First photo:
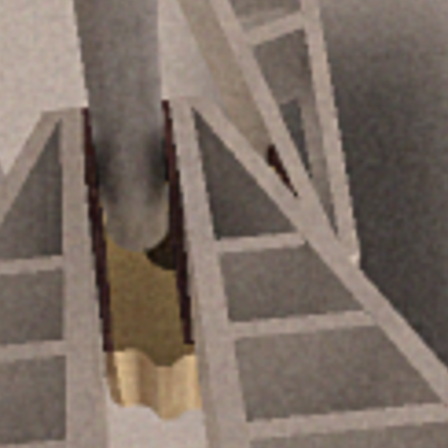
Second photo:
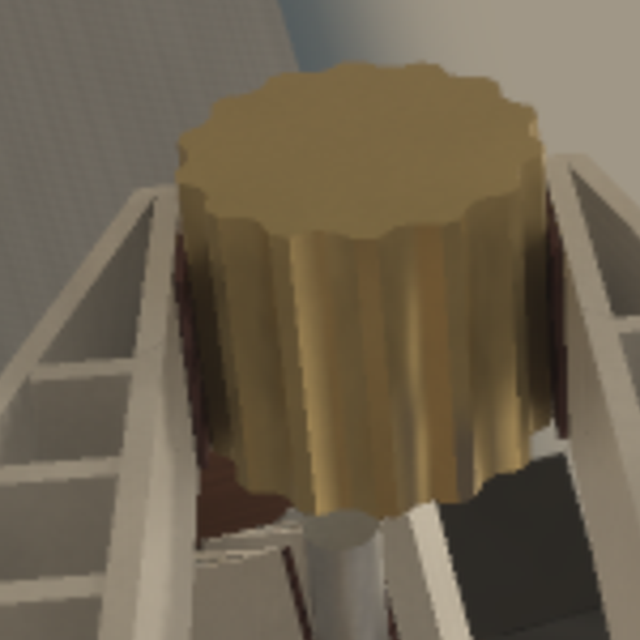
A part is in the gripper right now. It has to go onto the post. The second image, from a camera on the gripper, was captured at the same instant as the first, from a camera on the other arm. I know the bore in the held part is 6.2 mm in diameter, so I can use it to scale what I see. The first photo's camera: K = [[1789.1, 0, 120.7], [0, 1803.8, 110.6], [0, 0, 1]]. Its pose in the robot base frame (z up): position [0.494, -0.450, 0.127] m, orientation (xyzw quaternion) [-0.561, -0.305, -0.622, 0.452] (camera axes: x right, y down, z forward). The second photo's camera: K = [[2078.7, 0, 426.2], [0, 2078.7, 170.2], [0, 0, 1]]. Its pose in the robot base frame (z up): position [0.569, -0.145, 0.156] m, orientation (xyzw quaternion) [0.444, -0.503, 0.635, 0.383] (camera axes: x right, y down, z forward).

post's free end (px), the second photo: [341, 525]
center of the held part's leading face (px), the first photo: [172, 240]
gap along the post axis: 10.8 mm
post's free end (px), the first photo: [136, 221]
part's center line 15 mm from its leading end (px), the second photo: [366, 235]
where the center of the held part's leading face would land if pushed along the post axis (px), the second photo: [389, 524]
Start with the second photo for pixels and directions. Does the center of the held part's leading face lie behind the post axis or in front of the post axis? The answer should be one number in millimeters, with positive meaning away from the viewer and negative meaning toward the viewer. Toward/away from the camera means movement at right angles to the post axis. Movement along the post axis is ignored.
-0.5
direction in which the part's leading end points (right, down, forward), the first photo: [-0.04, -0.39, -0.92]
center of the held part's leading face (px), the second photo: [380, 409]
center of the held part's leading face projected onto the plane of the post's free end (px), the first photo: [171, 203]
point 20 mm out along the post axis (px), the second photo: [320, 305]
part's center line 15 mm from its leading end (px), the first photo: [174, 285]
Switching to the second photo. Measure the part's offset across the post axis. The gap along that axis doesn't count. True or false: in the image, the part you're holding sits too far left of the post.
False
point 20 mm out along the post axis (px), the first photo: [142, 285]
